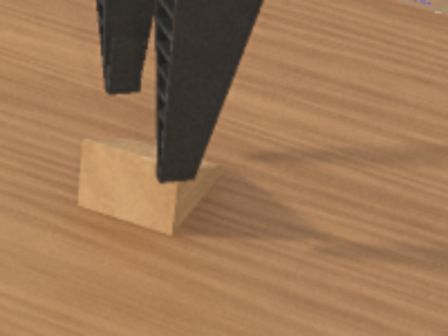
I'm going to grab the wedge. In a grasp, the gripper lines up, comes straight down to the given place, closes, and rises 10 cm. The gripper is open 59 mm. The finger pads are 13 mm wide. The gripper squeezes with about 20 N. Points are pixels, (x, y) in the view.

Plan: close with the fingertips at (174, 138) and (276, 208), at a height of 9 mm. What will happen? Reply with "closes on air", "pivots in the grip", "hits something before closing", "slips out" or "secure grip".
slips out
